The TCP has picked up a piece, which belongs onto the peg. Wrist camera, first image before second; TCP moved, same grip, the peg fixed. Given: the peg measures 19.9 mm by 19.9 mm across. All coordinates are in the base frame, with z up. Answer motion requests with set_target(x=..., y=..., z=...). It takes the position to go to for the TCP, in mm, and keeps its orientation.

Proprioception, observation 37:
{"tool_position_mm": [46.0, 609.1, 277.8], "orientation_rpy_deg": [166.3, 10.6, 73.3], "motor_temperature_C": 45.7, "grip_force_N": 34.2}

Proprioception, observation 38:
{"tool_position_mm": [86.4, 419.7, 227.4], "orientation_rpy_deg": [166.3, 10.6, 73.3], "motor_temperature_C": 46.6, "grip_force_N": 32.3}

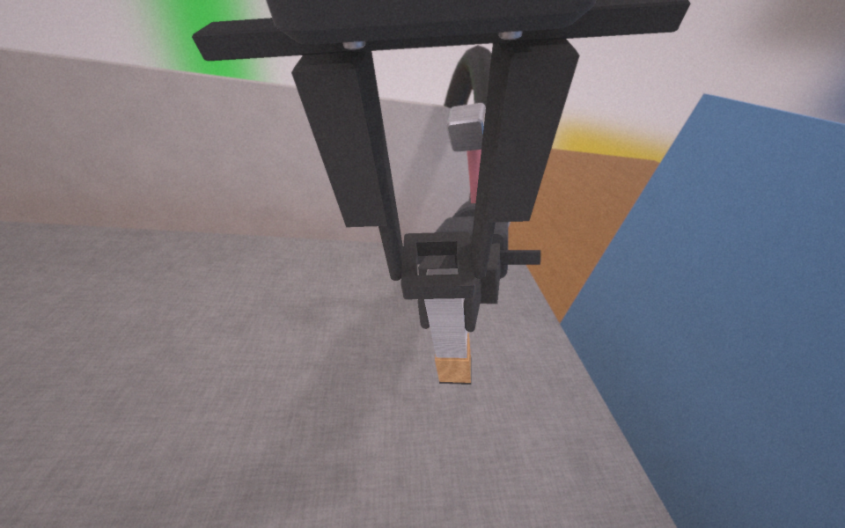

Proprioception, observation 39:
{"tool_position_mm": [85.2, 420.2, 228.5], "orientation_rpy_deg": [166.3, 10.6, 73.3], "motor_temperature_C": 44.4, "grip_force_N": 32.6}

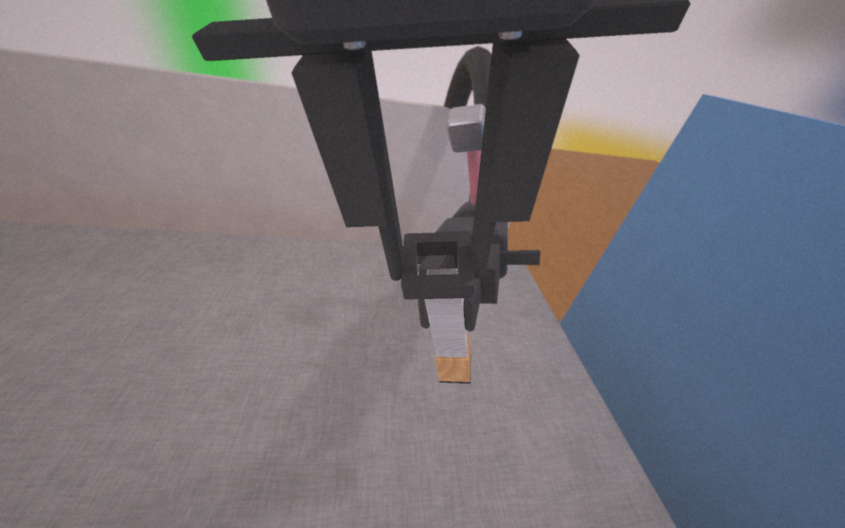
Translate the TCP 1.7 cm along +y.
set_target(x=85.2, y=437.2, z=228.5)
